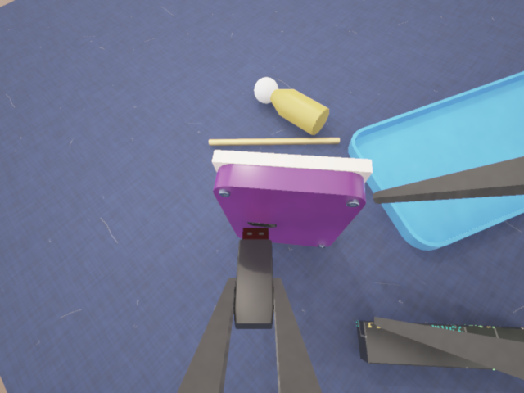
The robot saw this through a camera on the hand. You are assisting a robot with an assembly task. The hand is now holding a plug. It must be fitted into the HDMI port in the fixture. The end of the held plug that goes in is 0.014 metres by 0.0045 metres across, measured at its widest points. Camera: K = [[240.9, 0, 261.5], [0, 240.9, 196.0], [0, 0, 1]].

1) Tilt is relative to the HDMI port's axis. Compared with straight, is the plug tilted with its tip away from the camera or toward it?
It's tilted with its tip away from the camera.
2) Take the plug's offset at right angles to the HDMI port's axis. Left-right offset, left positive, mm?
3.1 mm
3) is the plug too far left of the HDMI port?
yes
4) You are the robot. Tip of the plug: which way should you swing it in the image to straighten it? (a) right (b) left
a
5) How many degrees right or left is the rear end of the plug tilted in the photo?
5° right.
